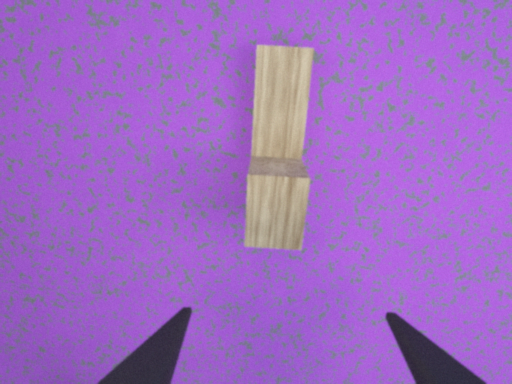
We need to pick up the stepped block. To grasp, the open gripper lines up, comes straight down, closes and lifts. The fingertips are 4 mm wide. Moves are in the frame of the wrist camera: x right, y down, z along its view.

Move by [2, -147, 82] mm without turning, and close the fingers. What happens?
The fingers miss it, and close on air.

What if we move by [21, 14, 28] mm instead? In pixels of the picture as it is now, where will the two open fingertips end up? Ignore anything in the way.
[245, 316] and [402, 320]

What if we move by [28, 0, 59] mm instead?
[258, 271] and [388, 274]

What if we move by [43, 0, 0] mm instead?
[296, 310] and [492, 315]
